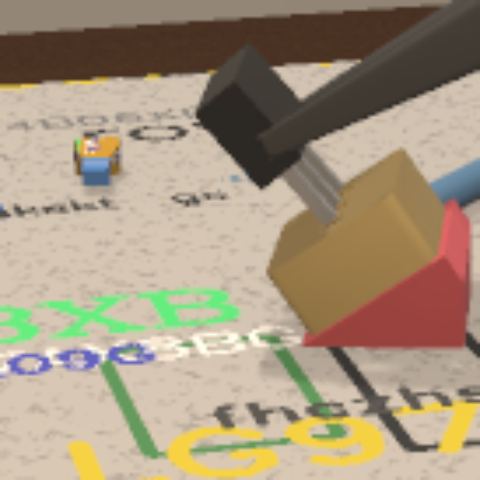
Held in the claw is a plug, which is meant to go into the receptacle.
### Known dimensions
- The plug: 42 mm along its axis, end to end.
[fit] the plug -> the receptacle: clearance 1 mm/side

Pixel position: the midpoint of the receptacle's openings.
(336, 207)
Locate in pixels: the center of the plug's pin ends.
(334, 204)
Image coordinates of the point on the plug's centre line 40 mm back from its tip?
(227, 83)
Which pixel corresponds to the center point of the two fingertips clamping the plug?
(253, 149)
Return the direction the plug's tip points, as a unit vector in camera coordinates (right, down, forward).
[0.65, 0.73, 0.21]
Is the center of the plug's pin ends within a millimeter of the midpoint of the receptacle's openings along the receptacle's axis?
Yes
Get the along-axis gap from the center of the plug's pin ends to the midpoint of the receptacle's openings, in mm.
0.7 mm
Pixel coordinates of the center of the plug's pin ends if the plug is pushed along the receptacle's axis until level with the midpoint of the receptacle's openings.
(336, 207)
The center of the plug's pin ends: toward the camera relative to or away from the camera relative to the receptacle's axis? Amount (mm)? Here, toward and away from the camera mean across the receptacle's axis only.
Can't tell exactly from this view: probably between 14.0 mm toward and 5.0 mm away. A closer look or another angle would help.
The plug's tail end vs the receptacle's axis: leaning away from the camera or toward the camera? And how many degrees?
0°
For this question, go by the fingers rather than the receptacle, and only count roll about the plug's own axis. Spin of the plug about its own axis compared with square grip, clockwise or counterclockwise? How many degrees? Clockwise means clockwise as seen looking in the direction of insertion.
Clockwise, 21°
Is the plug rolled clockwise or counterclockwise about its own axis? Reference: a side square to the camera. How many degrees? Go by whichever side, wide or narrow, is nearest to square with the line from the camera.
Clockwise, 15°
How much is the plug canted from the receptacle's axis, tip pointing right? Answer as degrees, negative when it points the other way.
6
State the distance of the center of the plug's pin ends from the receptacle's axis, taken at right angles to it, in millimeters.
0.3 mm
